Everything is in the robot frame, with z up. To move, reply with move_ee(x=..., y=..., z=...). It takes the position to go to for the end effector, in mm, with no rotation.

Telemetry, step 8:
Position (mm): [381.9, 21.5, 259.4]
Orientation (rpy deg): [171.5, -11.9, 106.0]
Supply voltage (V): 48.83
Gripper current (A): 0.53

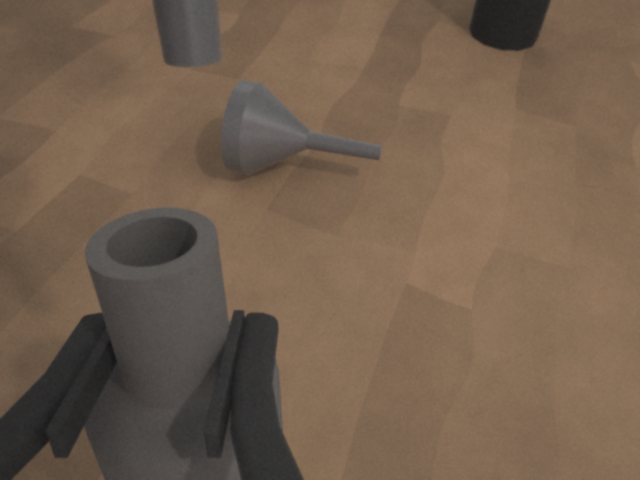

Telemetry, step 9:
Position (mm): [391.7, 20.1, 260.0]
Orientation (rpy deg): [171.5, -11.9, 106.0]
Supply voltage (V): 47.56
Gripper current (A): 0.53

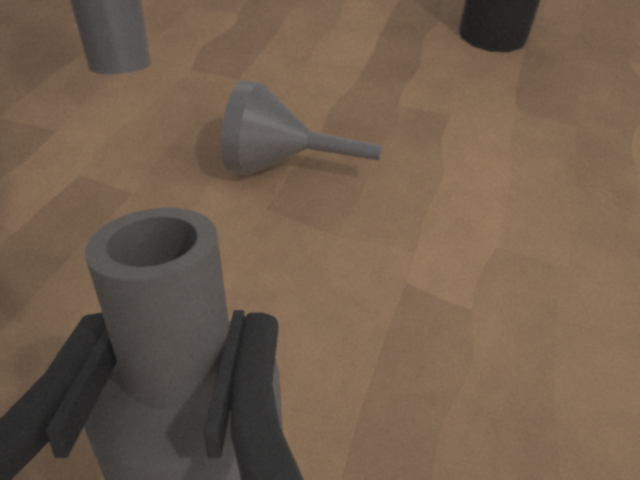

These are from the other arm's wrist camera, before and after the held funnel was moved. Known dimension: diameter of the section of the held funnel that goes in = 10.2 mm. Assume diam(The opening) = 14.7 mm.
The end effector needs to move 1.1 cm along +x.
move_ee(x=402.7, y=20.1, z=260.0)
